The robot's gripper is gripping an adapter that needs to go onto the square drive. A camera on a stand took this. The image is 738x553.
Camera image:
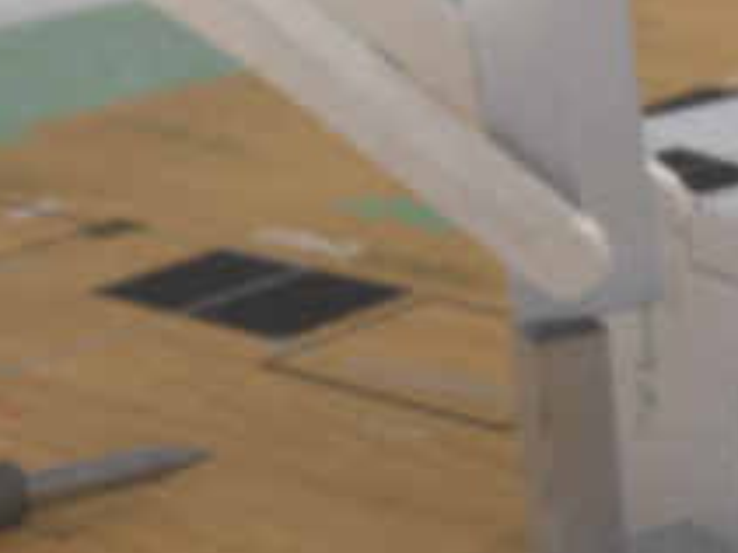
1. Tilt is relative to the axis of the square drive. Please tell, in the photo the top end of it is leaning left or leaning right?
left

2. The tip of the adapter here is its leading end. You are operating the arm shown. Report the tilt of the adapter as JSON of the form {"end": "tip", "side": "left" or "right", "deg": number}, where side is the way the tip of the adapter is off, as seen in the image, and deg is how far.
{"end": "tip", "side": "right", "deg": 3.4}

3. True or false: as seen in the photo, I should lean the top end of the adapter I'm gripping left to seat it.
False

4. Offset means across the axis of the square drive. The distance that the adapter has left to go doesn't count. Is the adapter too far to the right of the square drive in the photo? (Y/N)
Y

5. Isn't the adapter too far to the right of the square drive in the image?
Yes

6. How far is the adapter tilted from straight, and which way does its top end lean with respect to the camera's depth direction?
10.3 degrees, top end away from the camera
